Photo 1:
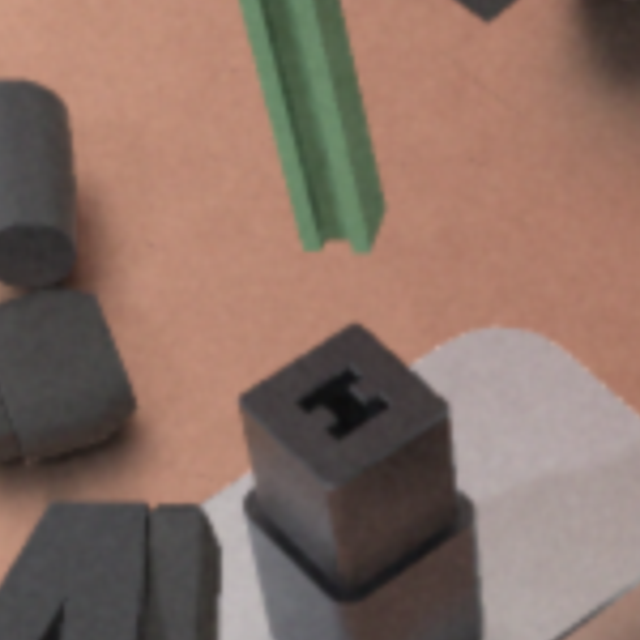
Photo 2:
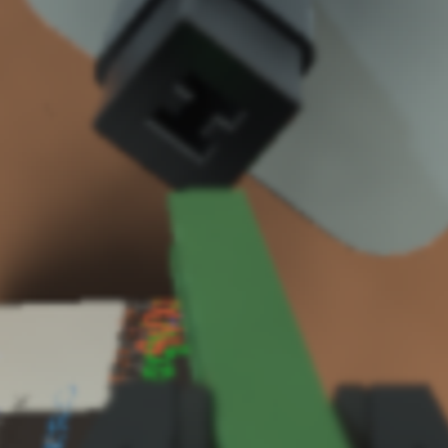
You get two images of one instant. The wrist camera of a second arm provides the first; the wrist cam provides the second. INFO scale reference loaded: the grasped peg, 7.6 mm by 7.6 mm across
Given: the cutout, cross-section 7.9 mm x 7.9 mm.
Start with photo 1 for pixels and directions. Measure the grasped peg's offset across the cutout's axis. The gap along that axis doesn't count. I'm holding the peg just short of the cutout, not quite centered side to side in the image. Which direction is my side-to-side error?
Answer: Rightward.
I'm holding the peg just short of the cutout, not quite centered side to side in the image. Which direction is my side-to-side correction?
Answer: Leftward.
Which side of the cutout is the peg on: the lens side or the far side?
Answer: the far side
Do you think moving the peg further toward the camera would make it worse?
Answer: No
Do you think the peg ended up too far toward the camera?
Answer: No
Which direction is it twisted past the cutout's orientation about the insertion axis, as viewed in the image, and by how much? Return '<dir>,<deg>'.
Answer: counterclockwise,39
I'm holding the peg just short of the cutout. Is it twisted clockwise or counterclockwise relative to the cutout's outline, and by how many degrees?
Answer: Counterclockwise, 39 degrees.
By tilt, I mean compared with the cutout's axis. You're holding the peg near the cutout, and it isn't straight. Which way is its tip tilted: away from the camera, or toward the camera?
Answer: toward
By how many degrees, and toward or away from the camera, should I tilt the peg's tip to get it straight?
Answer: 9 degrees, away from the camera.
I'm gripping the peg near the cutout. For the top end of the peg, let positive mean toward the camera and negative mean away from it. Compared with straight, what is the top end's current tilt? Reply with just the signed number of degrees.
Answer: -9
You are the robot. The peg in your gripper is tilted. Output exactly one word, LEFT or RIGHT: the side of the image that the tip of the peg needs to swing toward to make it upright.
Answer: LEFT
